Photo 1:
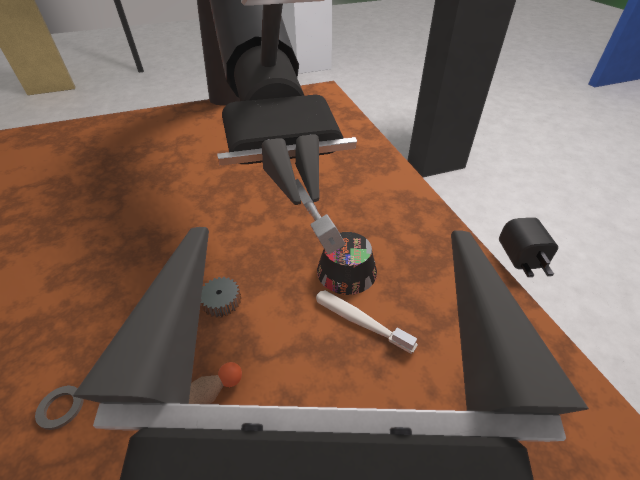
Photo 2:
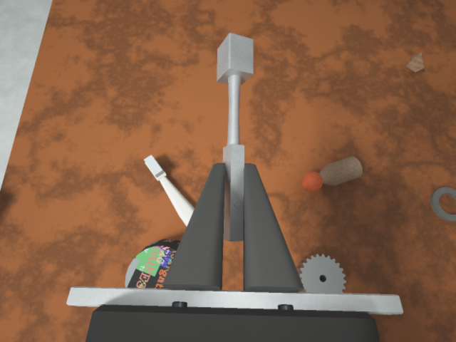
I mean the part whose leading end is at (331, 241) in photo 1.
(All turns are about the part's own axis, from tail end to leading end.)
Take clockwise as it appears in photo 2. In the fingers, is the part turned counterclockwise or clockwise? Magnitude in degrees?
25 degrees clockwise
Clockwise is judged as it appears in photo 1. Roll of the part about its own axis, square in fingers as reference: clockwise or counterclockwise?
Counterclockwise
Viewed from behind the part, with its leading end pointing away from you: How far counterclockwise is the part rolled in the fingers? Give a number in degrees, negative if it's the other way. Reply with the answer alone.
-25
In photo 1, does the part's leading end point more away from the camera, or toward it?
Toward
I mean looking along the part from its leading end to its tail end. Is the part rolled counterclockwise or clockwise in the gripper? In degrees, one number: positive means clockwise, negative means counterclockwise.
-25
